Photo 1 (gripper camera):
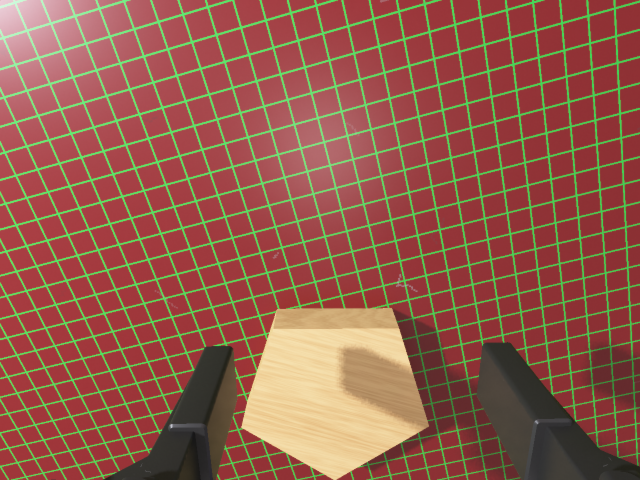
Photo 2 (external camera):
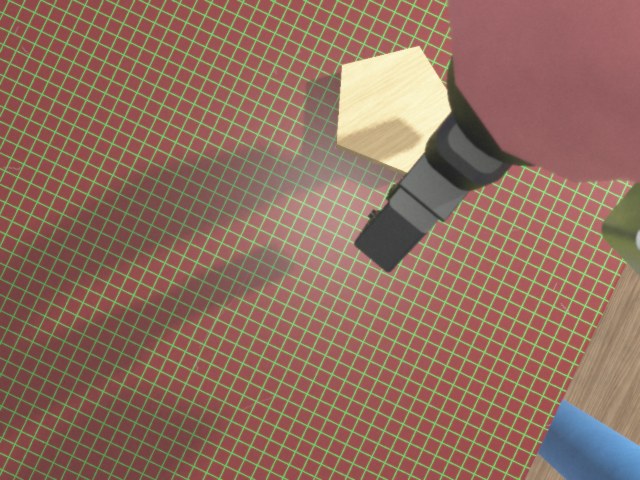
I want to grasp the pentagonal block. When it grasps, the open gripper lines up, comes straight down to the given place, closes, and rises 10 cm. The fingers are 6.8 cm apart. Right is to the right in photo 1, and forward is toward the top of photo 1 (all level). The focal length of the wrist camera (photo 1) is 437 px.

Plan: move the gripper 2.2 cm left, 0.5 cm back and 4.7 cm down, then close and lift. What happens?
A finger hits the pentagonal block on the way in.

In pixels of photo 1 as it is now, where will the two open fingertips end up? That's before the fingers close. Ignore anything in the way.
(200, 312) and (377, 309)

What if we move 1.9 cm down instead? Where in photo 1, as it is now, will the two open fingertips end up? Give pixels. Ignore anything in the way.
(246, 337) and (457, 334)

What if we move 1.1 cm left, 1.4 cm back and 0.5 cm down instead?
(204, 402) and (430, 399)

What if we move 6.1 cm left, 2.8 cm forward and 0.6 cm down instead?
(12, 273) and (260, 270)

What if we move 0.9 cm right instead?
(266, 373) and (509, 370)
